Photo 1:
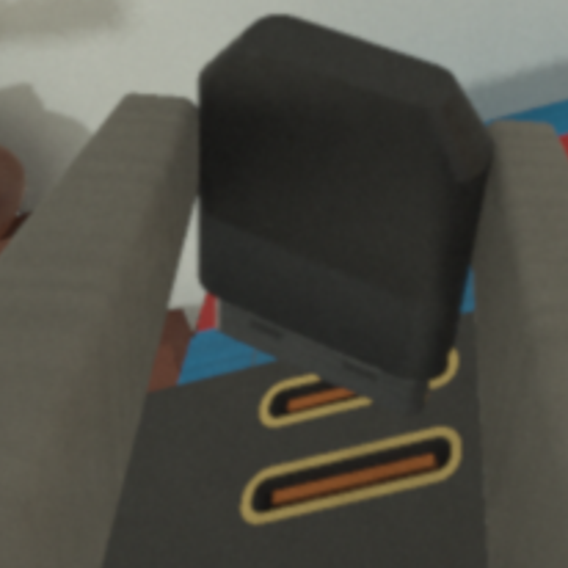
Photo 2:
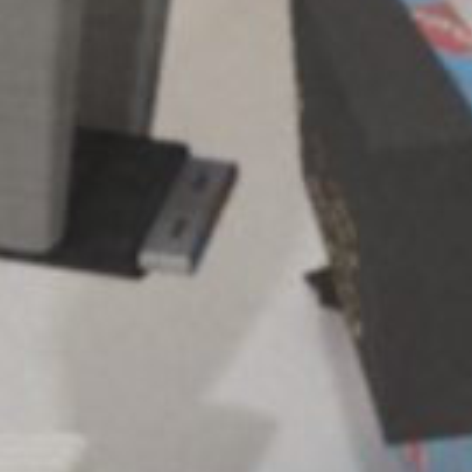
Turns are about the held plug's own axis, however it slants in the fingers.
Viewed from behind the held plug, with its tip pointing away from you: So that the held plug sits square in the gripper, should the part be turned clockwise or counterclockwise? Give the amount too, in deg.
counterclockwise, 24°
